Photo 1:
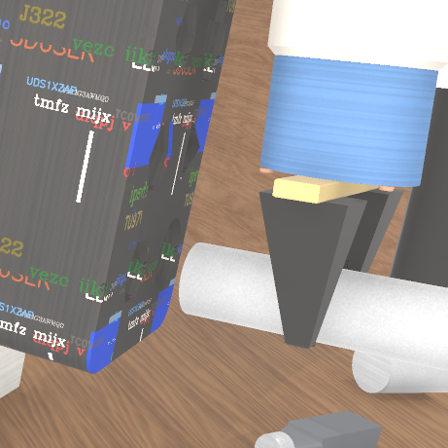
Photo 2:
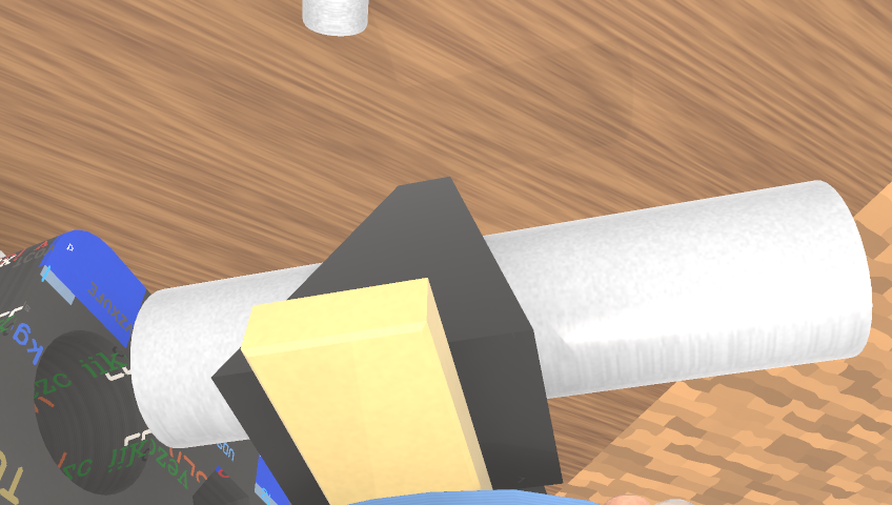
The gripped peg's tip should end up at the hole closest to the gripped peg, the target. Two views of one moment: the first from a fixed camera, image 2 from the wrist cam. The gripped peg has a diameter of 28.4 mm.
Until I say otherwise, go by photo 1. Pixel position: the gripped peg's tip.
(194,278)
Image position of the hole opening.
(168,253)
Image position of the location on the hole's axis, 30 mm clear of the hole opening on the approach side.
(241,273)
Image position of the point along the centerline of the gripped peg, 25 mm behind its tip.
(254,290)
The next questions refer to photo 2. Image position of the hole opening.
(98,410)
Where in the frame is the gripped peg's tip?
(176,367)
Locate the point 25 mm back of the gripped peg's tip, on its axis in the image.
(309,347)
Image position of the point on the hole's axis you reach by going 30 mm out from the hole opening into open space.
(253,356)
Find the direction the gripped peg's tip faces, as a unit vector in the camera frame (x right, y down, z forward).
[-0.98, 0.16, 0.13]
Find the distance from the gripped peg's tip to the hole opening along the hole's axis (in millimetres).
12.6
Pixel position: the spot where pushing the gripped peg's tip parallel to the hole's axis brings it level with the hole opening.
(115,388)
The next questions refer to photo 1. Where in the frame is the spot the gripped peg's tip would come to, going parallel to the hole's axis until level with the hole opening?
(163,269)
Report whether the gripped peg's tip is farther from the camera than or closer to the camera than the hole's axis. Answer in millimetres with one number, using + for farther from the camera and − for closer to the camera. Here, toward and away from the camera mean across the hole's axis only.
-0.5
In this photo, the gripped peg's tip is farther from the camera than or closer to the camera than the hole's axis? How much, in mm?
0.5 mm closer
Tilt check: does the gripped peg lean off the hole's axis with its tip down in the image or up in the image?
down
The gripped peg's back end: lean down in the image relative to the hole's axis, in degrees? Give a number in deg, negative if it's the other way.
-4
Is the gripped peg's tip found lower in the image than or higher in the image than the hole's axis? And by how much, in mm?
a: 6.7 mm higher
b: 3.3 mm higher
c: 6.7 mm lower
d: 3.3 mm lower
c
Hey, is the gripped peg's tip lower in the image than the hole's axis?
yes
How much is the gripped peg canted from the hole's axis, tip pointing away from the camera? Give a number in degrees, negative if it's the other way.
9
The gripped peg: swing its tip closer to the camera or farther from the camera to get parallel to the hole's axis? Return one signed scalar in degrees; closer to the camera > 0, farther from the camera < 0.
9
